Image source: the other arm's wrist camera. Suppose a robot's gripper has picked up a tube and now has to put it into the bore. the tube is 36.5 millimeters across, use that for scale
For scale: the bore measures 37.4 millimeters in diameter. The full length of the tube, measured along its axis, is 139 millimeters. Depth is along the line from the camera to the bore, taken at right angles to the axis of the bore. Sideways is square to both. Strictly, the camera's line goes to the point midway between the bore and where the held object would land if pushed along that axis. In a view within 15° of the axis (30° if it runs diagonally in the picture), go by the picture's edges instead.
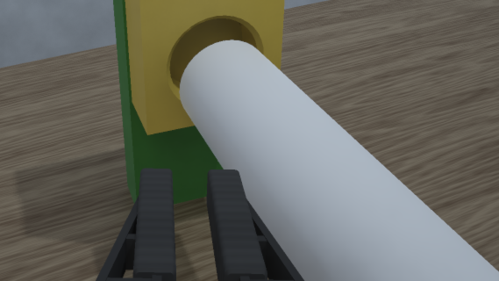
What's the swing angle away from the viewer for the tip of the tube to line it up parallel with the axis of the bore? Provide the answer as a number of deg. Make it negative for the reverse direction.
-1
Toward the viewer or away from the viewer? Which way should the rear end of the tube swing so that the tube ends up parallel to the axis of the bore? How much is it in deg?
Away, 1°
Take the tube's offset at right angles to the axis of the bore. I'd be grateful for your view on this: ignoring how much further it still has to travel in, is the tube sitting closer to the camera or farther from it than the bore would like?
farther
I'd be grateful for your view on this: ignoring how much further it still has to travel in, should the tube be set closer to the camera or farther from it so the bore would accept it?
closer
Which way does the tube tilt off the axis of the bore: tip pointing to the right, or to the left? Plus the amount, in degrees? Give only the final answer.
Left, 1°
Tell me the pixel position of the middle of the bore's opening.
[216, 63]
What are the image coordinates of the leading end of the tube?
[224, 83]
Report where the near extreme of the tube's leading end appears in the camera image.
[199, 52]
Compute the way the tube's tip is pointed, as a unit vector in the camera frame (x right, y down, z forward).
[-0.29, -0.37, 0.88]
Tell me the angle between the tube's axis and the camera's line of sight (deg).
36°
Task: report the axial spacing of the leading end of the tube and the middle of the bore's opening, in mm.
10 mm
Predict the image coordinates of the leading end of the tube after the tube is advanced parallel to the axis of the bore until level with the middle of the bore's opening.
[214, 71]
